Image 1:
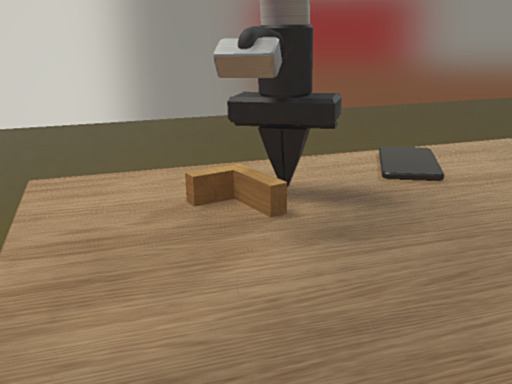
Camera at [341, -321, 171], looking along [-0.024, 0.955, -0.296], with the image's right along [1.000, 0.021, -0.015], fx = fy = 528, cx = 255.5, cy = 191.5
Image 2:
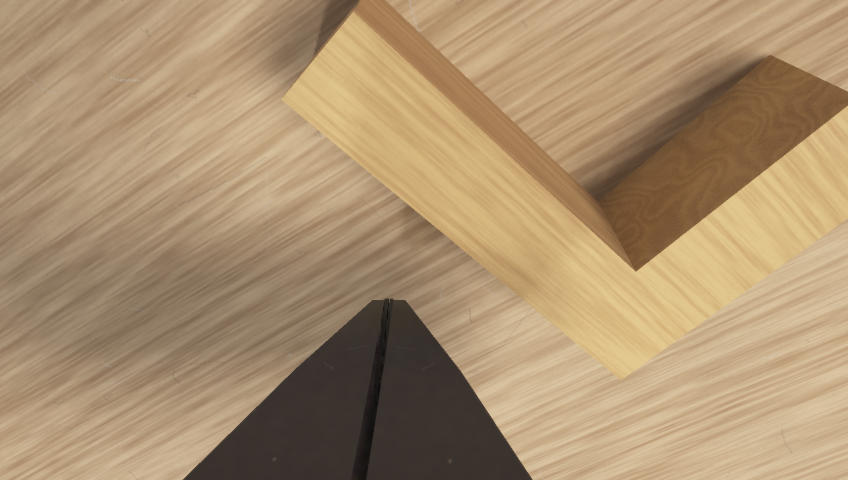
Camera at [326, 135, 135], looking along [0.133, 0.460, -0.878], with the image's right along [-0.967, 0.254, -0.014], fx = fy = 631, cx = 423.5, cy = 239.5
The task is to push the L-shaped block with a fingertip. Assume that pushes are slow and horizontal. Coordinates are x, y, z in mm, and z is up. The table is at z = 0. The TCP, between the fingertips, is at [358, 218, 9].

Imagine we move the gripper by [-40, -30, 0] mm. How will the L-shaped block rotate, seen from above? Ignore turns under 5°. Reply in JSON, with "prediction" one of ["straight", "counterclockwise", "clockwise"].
{"prediction": "clockwise"}

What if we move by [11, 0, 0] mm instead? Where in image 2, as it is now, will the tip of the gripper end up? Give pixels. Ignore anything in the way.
[346, 319]

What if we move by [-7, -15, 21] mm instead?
[393, 305]

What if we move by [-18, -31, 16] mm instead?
[429, 211]
